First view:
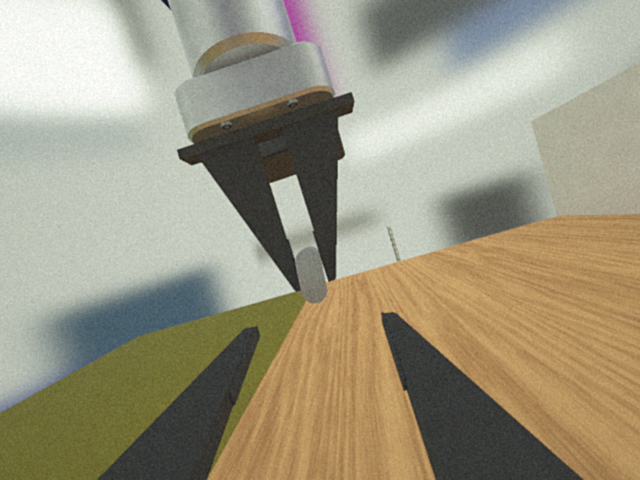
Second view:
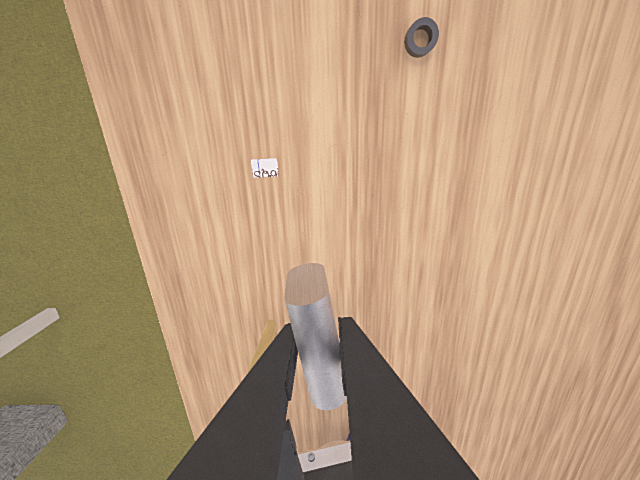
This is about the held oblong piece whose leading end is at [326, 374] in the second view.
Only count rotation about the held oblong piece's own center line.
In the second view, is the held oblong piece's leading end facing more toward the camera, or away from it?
Away

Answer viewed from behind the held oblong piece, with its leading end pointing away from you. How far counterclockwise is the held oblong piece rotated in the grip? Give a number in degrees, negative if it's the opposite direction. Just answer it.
5
